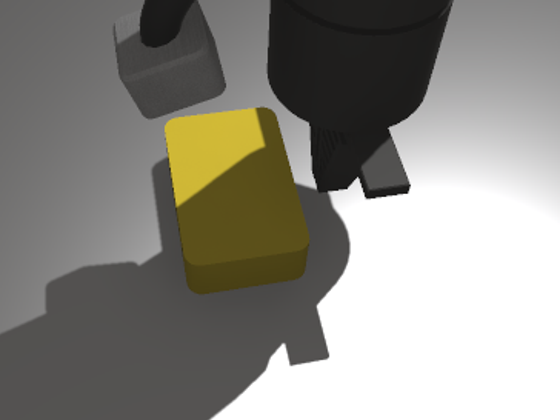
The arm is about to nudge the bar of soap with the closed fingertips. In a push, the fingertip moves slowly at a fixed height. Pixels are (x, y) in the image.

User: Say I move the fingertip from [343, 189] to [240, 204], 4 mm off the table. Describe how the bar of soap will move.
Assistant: It slides along with almost no turn.
